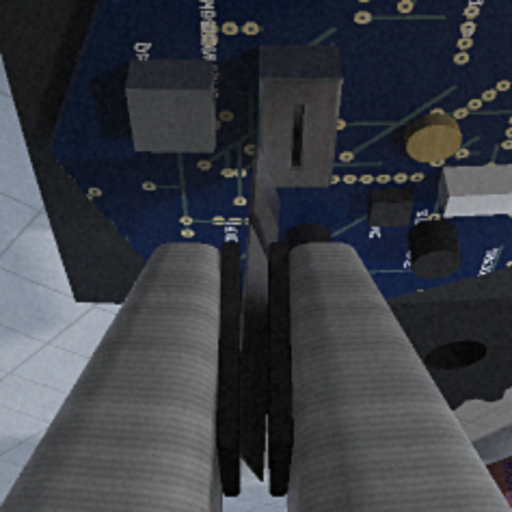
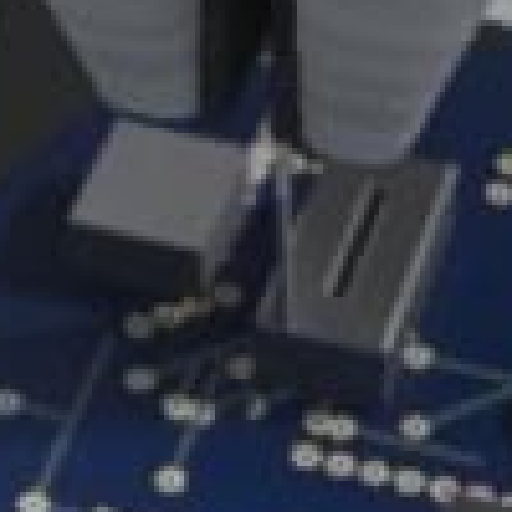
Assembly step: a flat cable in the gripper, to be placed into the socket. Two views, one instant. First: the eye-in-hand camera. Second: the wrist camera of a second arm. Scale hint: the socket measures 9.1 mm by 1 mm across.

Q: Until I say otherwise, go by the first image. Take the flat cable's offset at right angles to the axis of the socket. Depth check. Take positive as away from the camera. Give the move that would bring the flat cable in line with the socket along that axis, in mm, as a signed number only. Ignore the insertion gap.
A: -4.7
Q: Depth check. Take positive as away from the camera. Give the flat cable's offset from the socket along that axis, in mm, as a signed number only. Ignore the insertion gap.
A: +4.7
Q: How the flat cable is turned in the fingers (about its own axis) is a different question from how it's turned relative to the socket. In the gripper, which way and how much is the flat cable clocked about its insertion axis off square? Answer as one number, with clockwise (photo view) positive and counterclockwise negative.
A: -15.3°
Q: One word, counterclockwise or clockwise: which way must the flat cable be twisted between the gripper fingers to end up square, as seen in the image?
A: clockwise
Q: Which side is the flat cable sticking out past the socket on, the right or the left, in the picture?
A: left
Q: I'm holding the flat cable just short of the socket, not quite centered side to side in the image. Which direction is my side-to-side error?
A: Leftward.
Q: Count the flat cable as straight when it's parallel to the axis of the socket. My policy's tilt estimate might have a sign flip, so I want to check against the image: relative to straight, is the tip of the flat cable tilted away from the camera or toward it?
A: The tip is tilted away from the camera.
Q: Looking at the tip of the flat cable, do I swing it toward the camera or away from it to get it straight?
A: Toward
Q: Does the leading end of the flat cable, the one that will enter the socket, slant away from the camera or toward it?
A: away
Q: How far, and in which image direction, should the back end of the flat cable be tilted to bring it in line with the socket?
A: 3.3° to the right
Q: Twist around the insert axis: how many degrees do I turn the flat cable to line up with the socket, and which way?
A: 15.3°, clockwise
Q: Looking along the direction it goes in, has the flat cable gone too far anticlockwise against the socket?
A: Yes
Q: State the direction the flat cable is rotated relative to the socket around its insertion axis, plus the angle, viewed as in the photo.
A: counterclockwise, 15.3°
